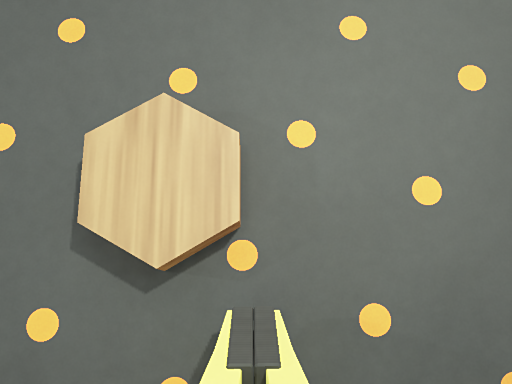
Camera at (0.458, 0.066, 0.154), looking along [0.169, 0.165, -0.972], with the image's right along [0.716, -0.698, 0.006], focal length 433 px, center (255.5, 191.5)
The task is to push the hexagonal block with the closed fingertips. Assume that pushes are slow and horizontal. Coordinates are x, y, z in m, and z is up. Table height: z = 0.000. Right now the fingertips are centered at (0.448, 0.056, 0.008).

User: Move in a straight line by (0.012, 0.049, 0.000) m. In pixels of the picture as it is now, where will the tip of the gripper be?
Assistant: (179, 208)

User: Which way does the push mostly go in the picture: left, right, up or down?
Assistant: up

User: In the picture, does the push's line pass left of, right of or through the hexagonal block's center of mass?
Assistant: Through it

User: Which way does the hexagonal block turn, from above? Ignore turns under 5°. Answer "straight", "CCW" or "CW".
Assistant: straight

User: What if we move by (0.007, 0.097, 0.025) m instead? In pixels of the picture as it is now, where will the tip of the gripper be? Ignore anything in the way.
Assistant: (46, 91)

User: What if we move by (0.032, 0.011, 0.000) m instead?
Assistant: (299, 247)
